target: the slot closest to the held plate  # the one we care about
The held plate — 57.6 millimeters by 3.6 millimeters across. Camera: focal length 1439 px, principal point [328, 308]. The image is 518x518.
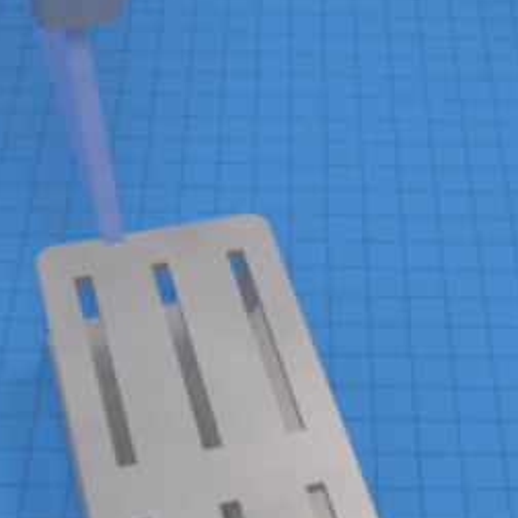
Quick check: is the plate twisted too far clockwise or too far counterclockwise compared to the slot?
counterclockwise
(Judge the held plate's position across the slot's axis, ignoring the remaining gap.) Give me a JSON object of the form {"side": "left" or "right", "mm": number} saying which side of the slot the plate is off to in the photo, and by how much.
{"side": "right", "mm": 0.8}
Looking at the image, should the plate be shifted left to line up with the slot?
Yes
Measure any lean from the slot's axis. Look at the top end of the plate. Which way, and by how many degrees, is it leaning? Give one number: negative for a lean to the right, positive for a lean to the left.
+3°
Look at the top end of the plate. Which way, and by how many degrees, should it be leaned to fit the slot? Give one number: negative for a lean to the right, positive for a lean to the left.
-3°
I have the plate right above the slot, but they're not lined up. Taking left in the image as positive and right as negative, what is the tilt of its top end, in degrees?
3°
